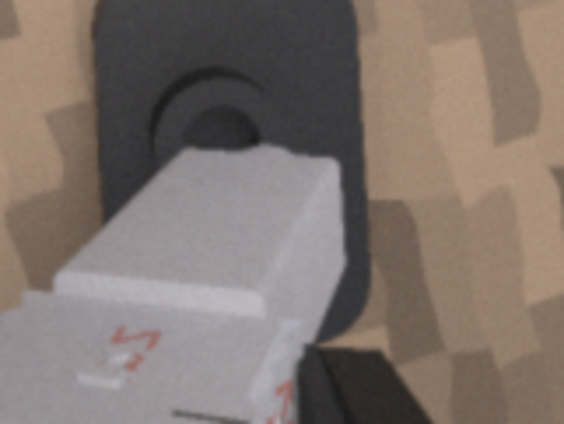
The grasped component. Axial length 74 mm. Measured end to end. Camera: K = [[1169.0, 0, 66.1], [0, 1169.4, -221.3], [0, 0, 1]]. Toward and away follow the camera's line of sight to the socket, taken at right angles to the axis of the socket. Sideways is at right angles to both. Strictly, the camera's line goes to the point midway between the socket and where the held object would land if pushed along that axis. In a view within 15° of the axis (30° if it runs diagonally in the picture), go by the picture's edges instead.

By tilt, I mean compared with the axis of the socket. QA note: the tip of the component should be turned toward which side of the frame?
Left
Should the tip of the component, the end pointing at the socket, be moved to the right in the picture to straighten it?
No
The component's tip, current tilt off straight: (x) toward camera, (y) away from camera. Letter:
y
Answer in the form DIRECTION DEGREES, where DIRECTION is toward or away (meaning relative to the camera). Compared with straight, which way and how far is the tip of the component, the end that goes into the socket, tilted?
away 14
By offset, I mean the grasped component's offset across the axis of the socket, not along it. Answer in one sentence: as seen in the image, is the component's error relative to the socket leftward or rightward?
Its error is rightward.
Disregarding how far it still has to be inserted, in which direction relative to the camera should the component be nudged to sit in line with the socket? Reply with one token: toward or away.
away
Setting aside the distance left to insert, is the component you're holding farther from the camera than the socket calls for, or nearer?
Nearer
